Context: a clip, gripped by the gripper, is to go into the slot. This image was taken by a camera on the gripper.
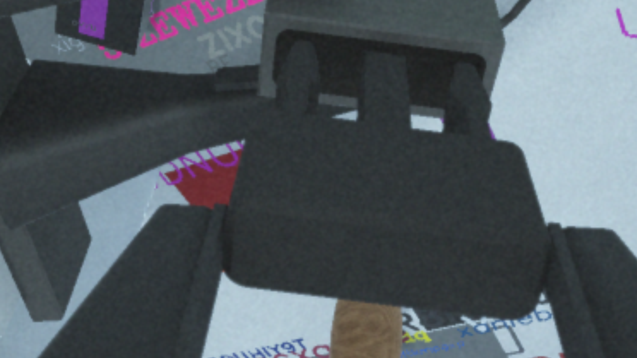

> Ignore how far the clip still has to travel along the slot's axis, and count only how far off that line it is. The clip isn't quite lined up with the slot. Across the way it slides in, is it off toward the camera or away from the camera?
away
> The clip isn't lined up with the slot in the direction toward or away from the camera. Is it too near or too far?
Too far
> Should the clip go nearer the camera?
Yes
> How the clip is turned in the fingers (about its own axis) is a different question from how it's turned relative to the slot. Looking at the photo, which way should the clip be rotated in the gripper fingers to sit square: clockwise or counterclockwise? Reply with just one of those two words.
counterclockwise
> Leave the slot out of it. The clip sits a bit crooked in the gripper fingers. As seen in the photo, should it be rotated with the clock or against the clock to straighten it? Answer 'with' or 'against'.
against
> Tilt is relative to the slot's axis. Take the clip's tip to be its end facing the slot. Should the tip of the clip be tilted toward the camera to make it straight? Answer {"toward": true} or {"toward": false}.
{"toward": true}
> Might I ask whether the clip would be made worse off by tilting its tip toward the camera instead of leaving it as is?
No
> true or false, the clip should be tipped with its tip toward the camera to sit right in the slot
true
